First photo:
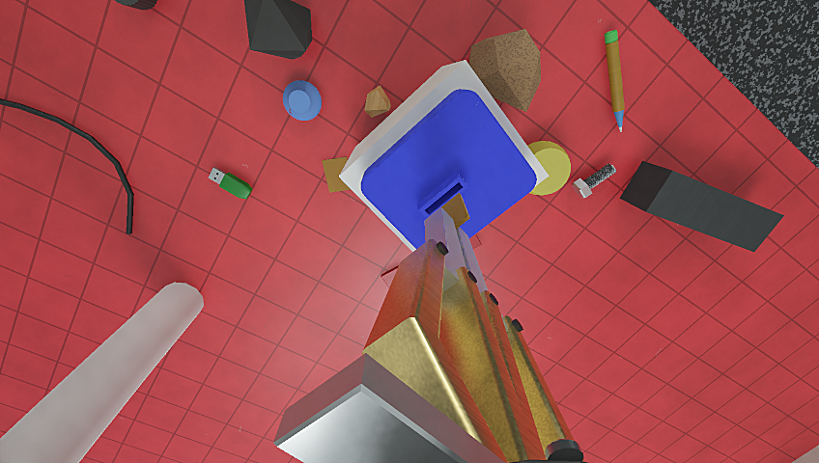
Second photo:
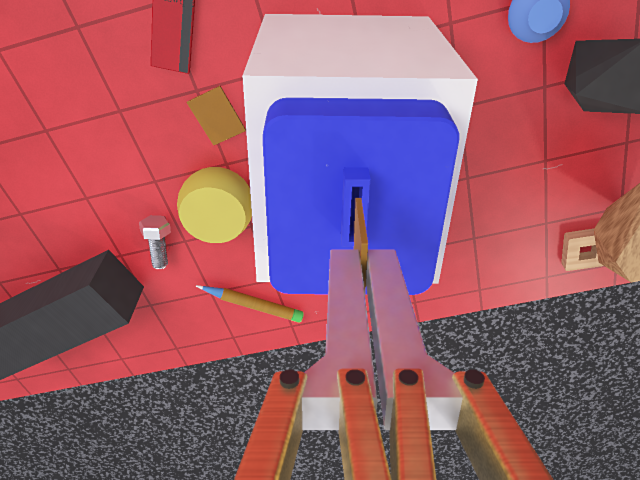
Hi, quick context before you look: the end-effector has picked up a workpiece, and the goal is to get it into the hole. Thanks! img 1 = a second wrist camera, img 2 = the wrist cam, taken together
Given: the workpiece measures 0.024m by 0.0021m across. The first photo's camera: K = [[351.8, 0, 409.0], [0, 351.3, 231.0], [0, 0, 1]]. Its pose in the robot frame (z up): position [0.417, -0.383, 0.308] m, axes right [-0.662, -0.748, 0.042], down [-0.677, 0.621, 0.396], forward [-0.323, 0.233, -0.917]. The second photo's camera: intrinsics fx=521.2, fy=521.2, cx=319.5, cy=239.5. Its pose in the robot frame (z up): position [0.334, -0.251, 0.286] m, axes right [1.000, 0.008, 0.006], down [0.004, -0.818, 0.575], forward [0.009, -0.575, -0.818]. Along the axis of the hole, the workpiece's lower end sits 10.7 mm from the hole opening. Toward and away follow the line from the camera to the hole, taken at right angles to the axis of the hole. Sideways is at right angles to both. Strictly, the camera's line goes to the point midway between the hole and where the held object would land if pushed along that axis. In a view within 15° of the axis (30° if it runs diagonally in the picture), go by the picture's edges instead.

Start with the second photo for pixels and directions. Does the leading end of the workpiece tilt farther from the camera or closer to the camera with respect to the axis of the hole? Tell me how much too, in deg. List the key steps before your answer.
Leading end at (357, 225)
30 mm back along its center line: (362, 271)
If it were straight, that would be at (363, 276)
The difference has a component of 4.4 px closer to the camera
At about 2.36 px/mm, that's 4.4 / 2.36 = 1.9 mm
Its tail end leans asin(1.9 / 30) = 4° that way, so its leading end points farther from the camera
=> 4° farther
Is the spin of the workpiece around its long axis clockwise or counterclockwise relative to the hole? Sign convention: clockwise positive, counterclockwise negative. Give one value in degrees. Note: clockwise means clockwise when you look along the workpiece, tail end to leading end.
-1
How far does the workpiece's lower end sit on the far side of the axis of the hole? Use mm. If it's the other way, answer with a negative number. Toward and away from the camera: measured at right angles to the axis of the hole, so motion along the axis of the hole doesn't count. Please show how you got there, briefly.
The second photo: leading end at (357, 225), hole at (355, 215)
The first photo: leading end at (443, 207), hole at (443, 198)
Let g be the gap along the axis, d the offset away from the second photo's camera, and s the offset to the right in the second photo
s ≈ 0.2 mm
In the second photo it looks 4.1 mm out along the axis: 0.54 g + 0.84 d = 4.1
In the first photo it looks 4.2 mm out along the axis: 0.34 g - 0.41 d - 0.85 s = 4.2
Solving: g = 10.6 mm, d = -1.9 mm
=> -1.9
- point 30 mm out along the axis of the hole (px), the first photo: (451, 217)
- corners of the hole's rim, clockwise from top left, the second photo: (352, 186), (362, 186), (358, 242), (348, 242)
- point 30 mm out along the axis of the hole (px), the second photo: (360, 261)
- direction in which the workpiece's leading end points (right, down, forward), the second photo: [0.00, -0.52, 0.85]
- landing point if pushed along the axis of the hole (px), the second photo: (355, 211)
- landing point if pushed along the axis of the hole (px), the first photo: (441, 201)
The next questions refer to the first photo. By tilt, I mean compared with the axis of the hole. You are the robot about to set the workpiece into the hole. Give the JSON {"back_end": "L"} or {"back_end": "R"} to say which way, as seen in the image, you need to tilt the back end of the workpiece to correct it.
{"back_end": "R"}
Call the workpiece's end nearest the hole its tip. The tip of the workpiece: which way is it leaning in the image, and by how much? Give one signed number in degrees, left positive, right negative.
-3°
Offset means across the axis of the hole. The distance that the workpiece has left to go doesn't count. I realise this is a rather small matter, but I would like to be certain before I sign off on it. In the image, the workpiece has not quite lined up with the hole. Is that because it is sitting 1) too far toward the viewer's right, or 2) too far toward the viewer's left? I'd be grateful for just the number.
2
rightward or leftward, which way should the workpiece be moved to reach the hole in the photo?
rightward
